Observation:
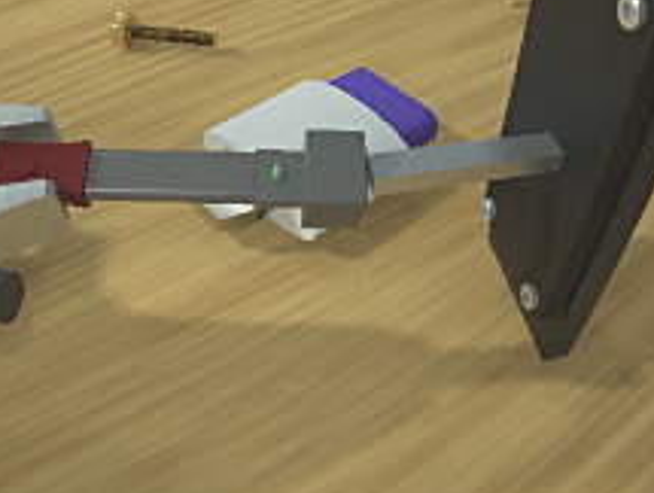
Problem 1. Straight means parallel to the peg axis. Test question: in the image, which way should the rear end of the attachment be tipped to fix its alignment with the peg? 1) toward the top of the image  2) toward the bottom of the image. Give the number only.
2
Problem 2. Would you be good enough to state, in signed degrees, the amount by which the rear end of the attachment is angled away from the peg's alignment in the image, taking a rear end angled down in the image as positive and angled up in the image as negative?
-9°
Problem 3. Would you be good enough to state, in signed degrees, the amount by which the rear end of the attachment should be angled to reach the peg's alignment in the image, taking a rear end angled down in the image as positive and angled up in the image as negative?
+9°
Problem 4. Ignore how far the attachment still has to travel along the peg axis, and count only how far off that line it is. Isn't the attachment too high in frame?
No
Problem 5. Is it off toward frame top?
No
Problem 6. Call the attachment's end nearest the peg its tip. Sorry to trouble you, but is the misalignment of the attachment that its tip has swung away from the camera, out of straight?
No
